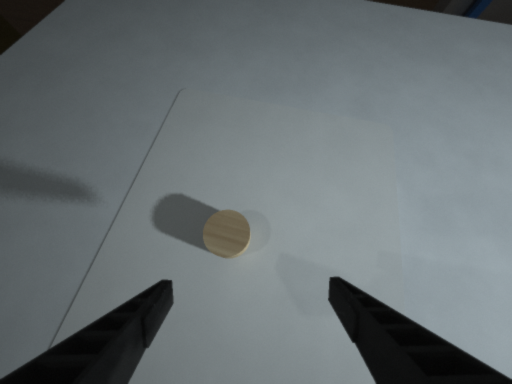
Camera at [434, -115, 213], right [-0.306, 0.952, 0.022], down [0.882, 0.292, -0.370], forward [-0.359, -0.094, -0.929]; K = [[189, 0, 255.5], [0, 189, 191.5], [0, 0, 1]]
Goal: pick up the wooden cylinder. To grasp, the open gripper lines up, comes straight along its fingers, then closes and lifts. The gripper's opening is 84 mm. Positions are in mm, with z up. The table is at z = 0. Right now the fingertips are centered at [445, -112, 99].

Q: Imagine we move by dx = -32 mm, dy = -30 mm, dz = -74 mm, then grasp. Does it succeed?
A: Yes.

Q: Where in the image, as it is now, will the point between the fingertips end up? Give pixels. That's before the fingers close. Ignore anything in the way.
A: [232, 236]

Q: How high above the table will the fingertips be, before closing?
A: 25 mm

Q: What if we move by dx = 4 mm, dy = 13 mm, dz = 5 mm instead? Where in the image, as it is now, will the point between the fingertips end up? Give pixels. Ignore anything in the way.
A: [274, 308]

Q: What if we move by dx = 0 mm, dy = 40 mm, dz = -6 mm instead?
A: [320, 313]

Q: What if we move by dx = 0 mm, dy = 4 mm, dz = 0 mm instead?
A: [259, 292]

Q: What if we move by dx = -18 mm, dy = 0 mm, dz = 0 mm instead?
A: [261, 255]
